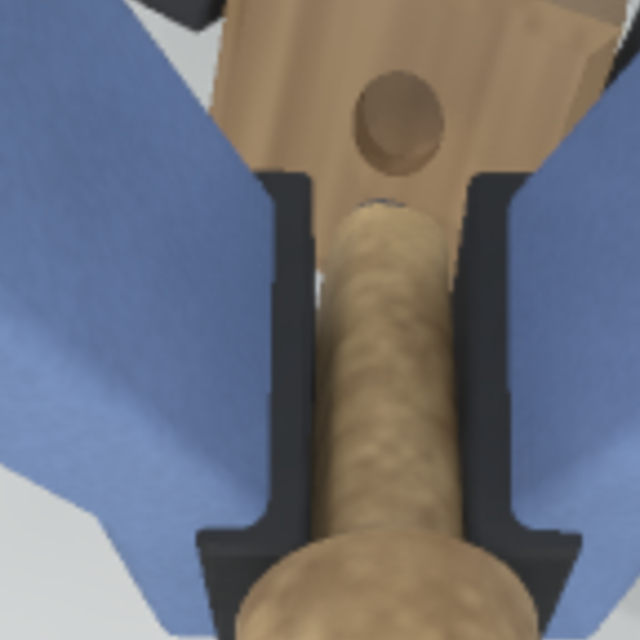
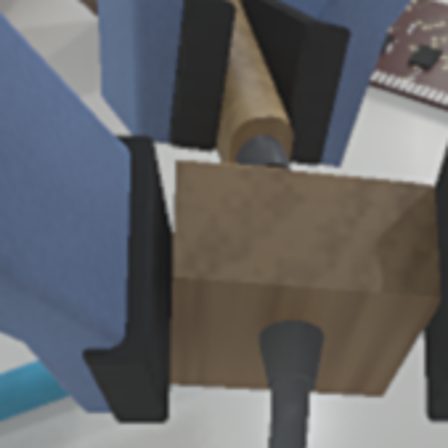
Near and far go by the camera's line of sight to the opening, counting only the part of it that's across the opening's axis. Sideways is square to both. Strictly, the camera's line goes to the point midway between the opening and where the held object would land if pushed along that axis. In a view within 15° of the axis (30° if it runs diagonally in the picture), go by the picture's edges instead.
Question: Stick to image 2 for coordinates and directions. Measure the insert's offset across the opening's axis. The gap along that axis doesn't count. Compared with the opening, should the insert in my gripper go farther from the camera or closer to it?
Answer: It should go closer to the camera.
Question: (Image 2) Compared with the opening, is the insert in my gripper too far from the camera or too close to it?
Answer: It's too far from the camera.
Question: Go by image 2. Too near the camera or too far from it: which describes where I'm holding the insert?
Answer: Too far from it.
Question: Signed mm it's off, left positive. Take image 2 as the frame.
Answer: 2.4 mm
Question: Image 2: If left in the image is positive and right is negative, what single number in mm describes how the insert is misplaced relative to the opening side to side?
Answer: +2.4 mm
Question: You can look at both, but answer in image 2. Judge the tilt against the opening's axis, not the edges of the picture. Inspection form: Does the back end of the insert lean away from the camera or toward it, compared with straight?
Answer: The back end leans 10° away from the camera.
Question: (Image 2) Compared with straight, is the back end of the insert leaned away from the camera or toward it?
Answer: Away from the camera
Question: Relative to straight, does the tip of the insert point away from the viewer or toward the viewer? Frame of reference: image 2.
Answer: toward
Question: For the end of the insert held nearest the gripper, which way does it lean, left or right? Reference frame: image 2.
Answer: left
